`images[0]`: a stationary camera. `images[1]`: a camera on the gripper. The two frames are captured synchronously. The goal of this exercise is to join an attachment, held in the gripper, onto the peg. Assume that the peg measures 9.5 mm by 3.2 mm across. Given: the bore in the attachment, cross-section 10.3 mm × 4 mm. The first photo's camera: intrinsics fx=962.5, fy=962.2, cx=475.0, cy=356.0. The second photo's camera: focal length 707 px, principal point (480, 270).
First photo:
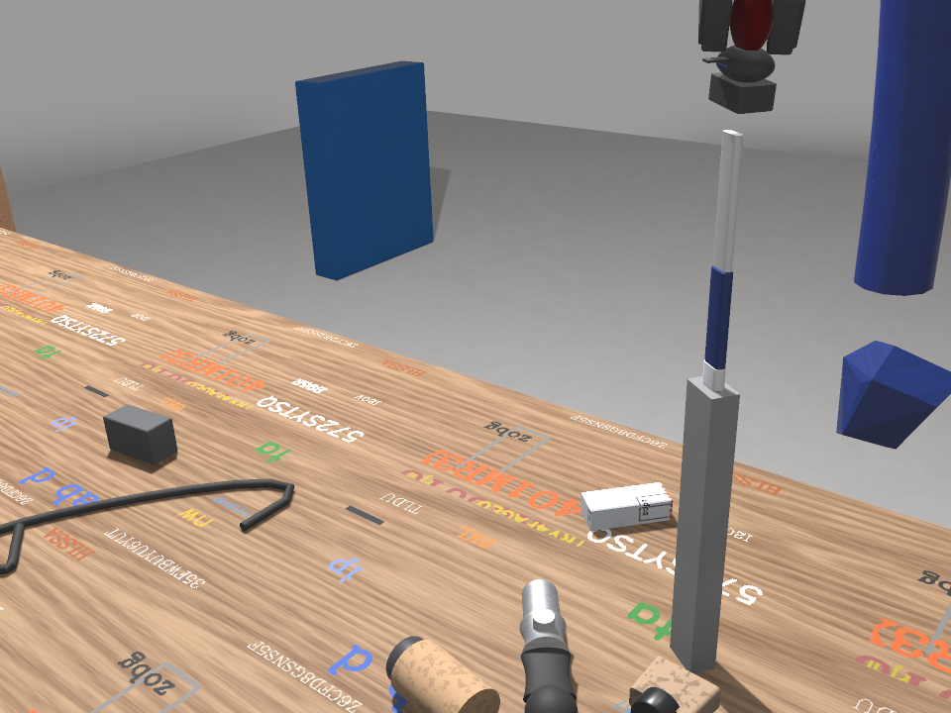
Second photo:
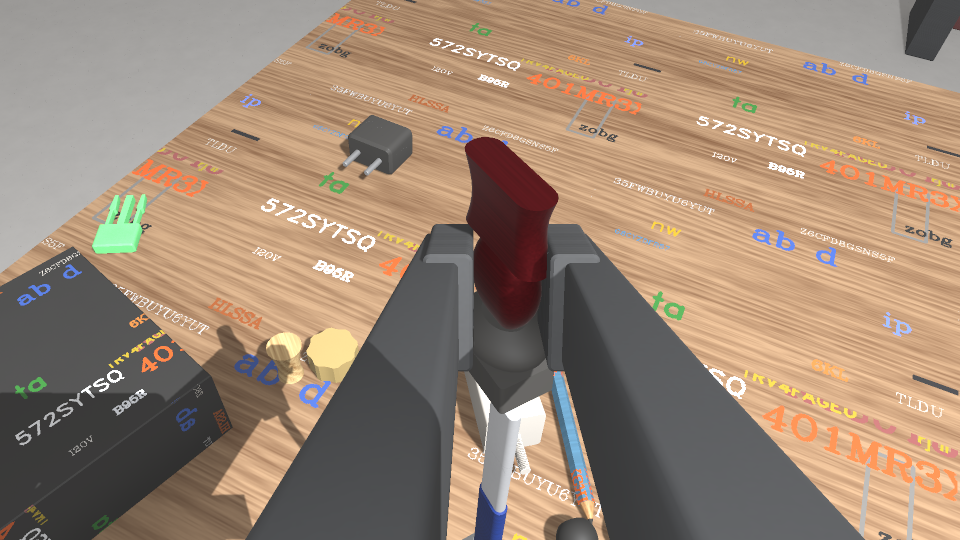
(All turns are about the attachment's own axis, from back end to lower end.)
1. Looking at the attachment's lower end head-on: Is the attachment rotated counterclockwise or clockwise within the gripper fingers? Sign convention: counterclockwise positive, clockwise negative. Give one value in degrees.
-30
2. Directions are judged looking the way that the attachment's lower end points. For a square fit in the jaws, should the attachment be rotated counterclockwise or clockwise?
Clockwise
